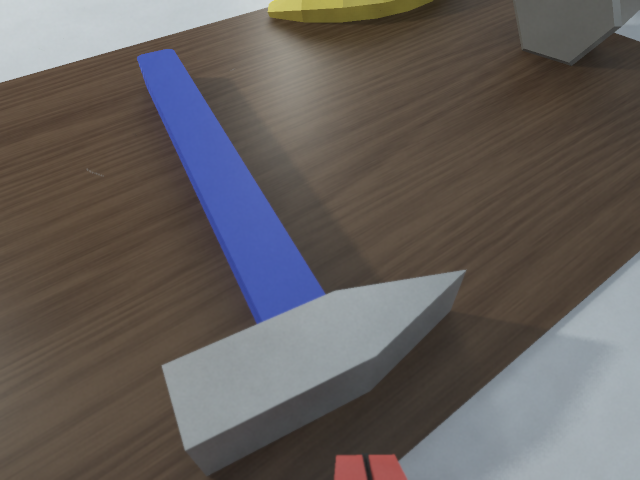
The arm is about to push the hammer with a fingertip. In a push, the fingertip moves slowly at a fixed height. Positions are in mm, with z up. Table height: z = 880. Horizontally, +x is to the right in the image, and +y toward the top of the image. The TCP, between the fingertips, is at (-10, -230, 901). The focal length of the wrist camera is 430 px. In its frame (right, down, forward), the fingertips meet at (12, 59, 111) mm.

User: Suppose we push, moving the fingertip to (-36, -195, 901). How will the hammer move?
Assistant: It slides, and turns clockwise by about 15° (seen from above).
